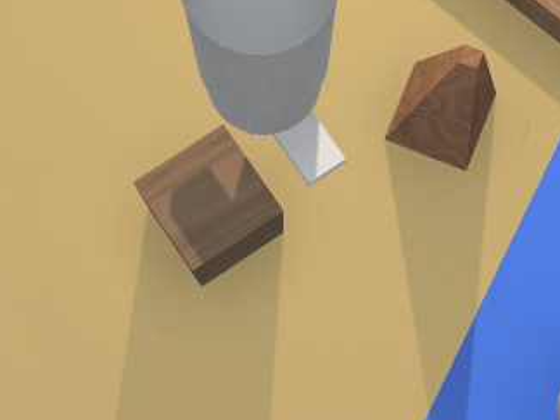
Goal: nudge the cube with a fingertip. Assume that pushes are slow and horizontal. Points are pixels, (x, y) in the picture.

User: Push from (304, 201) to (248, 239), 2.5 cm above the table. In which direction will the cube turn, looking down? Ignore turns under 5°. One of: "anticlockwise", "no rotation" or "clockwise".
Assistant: clockwise
